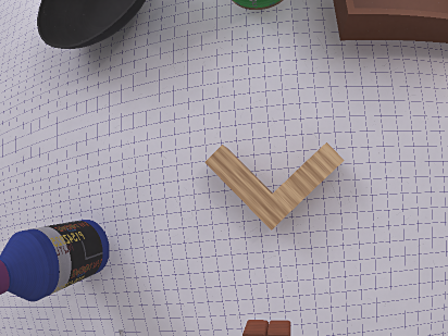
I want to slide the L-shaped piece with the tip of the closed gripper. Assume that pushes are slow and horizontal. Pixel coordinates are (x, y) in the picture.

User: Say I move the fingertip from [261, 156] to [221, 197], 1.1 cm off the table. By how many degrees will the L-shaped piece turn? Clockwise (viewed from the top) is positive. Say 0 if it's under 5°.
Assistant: -43
